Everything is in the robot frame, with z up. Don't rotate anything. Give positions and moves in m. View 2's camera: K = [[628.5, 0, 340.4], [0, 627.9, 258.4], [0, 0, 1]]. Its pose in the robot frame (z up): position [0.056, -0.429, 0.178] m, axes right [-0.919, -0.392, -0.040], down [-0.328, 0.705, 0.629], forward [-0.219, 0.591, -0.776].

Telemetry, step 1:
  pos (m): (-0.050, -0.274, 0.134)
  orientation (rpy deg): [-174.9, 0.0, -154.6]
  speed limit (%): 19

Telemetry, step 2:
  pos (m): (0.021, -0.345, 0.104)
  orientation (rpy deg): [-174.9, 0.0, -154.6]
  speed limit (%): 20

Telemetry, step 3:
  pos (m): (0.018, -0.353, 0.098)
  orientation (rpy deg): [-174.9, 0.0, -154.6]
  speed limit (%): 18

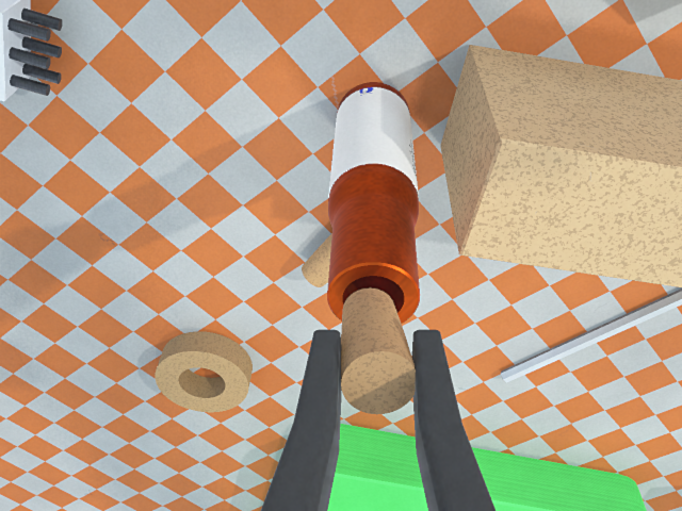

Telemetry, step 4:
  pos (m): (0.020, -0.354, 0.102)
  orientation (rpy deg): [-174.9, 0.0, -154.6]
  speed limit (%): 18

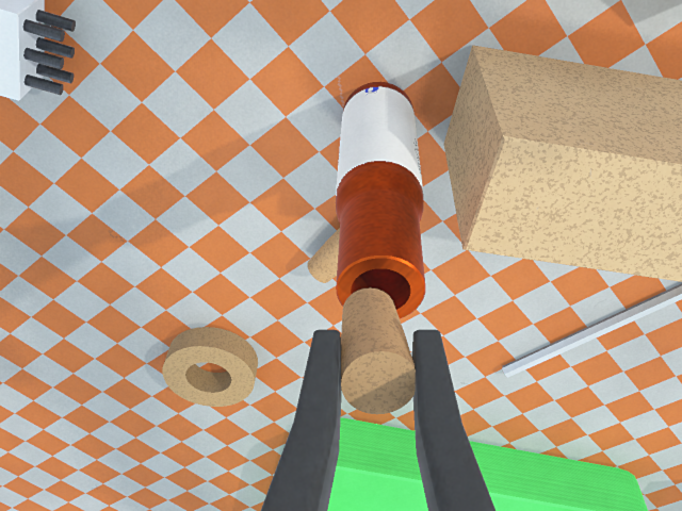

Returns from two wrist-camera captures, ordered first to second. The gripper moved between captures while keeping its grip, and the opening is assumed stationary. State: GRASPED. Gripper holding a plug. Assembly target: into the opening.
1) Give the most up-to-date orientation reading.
[-174.9, 0.0, -154.6]

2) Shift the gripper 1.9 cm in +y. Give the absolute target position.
(0.020, -0.335, 0.102)
